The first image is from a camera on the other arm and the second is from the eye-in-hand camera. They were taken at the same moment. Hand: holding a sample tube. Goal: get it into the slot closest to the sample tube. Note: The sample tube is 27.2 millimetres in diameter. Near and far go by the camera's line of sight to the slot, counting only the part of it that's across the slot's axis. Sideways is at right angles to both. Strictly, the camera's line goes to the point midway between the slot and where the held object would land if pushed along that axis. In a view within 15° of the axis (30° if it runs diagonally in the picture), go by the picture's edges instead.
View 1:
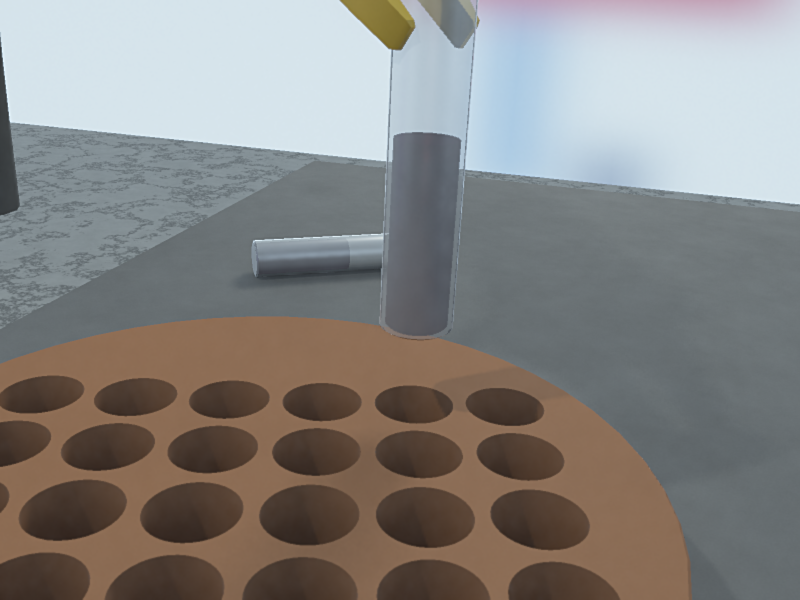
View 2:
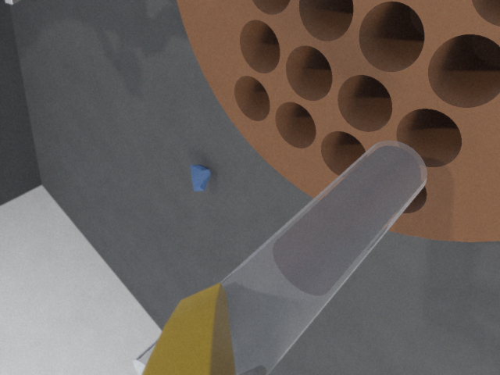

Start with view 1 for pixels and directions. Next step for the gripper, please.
It's lined up and straight, so slide it straight in.
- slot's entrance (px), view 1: [413, 403]
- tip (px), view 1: [416, 326]
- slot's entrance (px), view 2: [427, 138]
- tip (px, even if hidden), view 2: [395, 168]
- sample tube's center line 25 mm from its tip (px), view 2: [367, 198]
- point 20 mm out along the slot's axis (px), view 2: [409, 157]
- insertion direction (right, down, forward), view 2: [0.66, -0.49, 0.57]
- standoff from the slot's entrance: 32.8 mm
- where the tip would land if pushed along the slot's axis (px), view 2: [426, 136]
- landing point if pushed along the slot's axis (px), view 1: [411, 404]

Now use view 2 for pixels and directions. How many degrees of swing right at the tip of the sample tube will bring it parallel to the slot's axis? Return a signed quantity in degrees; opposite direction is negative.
0
